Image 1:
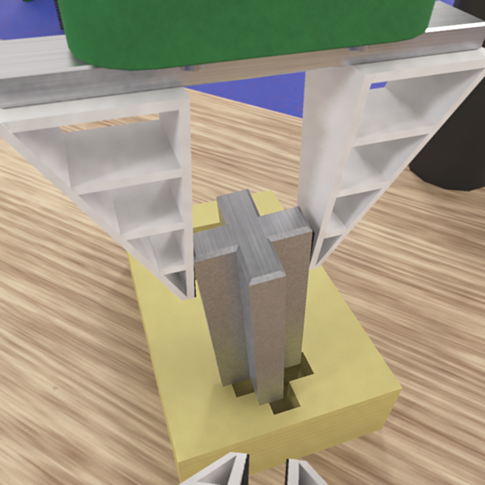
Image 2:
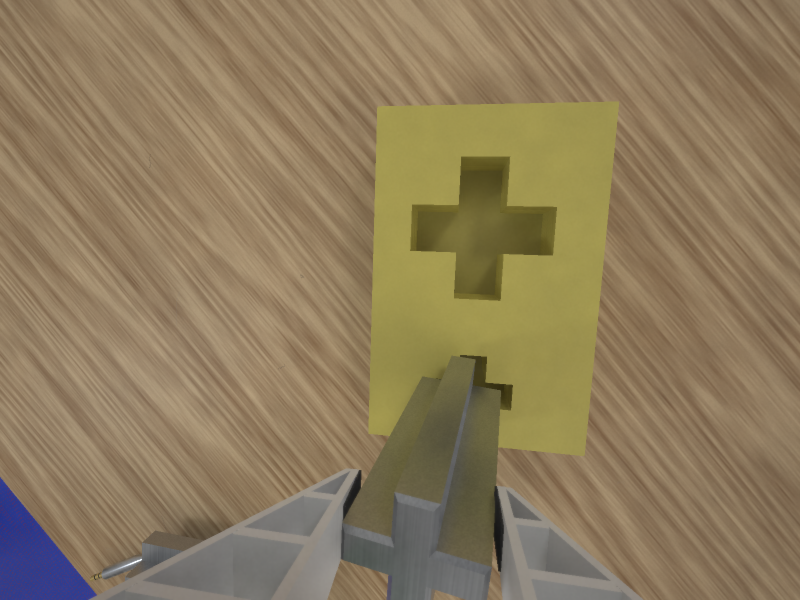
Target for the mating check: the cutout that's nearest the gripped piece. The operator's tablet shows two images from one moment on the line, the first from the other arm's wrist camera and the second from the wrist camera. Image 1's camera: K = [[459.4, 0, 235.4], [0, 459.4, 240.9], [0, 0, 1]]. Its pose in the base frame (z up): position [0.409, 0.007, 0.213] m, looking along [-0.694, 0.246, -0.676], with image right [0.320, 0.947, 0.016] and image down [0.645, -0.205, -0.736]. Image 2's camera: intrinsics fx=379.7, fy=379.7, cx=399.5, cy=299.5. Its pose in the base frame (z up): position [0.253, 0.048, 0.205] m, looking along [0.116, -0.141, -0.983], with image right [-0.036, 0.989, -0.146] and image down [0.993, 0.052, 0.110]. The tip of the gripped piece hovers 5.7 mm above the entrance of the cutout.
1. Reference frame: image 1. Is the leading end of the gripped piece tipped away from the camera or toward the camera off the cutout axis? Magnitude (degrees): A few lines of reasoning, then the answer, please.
Leading end at [258, 365]
50 mm back along its center line: [253, 302]
If it were straight, that would be at [265, 285]
The difference has a component of 16.7 px toward the camera
At about 2.21 px/mm, that's 16.7 / 2.21 = 7.6 mm
Its back end leans asin(7.6 / 50) = 9° that way, so its leading end points away from the camera
Answer: away, 9°
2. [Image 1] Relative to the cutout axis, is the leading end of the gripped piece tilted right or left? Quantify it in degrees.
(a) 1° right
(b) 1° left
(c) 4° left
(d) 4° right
d
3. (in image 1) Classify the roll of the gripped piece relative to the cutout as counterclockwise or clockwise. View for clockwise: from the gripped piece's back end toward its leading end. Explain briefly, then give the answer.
Across its leading end, its midline runs from [222, 375] to [293, 354]
Matched to the cutout, that would run from [223, 377] to [292, 353]
So it's rolled about 3° clockwise
Answer: clockwise
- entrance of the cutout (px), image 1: [271, 373]
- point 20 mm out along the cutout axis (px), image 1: [274, 346]
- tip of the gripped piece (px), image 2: [459, 392]
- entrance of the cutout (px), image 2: [471, 394]
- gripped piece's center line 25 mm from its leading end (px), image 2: [451, 421]
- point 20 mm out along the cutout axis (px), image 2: [473, 412]
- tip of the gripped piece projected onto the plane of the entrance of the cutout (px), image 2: [459, 388]
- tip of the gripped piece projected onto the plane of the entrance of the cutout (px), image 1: [257, 372]
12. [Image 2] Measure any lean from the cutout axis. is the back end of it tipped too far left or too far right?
left
